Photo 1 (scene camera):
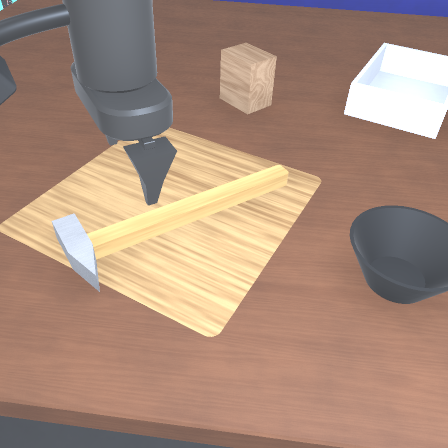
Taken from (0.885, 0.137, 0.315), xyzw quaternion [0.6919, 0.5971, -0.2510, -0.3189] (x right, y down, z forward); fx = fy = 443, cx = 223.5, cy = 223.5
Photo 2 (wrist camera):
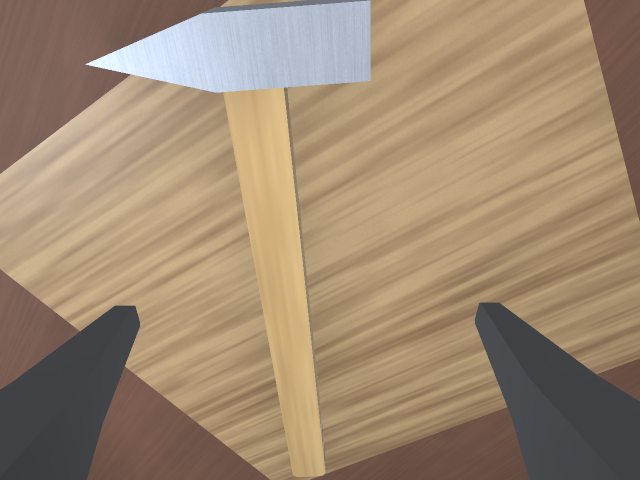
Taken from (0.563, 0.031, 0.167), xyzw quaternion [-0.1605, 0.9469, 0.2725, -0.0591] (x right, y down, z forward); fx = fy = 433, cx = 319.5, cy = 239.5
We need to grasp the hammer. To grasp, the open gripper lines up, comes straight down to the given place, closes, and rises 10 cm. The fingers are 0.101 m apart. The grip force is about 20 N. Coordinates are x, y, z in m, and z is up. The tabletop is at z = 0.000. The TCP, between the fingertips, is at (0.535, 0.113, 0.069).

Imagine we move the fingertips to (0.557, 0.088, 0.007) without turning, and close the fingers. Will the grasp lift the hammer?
Yes

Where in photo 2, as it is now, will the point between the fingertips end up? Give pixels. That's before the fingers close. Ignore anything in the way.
(273, 141)

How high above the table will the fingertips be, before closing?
0.007 m
